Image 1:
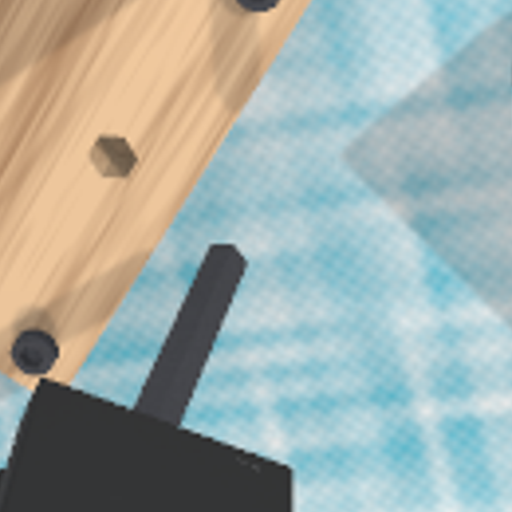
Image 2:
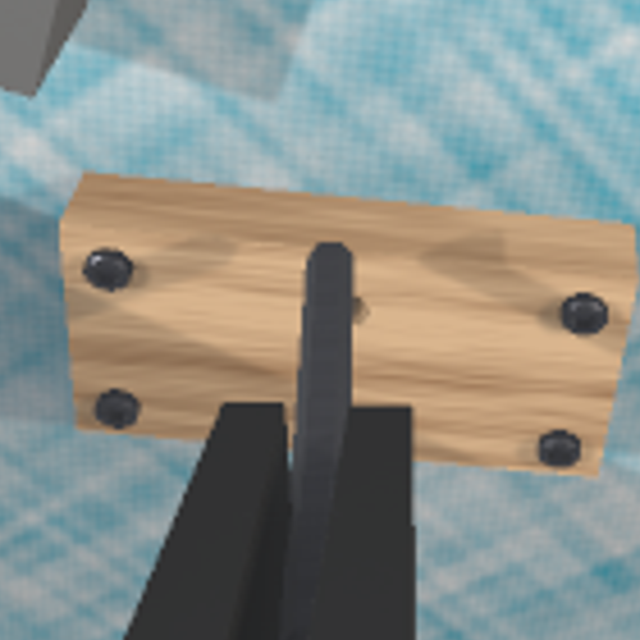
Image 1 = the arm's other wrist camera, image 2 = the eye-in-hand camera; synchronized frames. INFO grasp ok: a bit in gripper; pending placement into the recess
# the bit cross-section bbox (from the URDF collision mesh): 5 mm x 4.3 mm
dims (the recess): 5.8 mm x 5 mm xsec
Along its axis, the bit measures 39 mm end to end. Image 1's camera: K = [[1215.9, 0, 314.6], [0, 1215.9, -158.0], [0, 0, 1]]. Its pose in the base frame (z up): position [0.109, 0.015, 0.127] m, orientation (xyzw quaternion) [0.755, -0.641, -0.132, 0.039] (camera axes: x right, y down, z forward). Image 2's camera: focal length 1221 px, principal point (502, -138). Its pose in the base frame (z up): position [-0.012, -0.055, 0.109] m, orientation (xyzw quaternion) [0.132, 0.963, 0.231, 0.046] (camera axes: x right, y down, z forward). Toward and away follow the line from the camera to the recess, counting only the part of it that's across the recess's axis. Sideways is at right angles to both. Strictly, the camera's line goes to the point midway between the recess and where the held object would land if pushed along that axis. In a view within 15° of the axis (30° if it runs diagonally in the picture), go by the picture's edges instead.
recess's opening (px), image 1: (111, 157)
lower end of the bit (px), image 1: (226, 259)
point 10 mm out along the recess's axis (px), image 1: (81, 204)
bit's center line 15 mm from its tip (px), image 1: (180, 361)
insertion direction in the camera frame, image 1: [0.15, -0.23, 0.96]
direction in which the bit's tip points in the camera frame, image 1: [0.22, -0.32, 0.92]
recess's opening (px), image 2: (346, 312)
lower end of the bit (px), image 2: (330, 255)
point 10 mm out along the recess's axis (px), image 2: (333, 385)
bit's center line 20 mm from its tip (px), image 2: (322, 425)
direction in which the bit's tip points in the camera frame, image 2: [-0.09, -0.48, 0.88]
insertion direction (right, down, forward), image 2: [0.03, -0.46, 0.89]
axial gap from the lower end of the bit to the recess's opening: 7.2 mm
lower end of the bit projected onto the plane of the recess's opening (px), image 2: (340, 206)
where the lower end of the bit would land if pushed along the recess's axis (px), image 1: (240, 223)

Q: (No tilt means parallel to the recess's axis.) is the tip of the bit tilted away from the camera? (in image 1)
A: no

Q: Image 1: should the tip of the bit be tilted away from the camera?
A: yes

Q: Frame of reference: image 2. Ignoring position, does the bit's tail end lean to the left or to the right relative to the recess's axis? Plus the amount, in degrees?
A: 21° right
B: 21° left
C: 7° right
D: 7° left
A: C
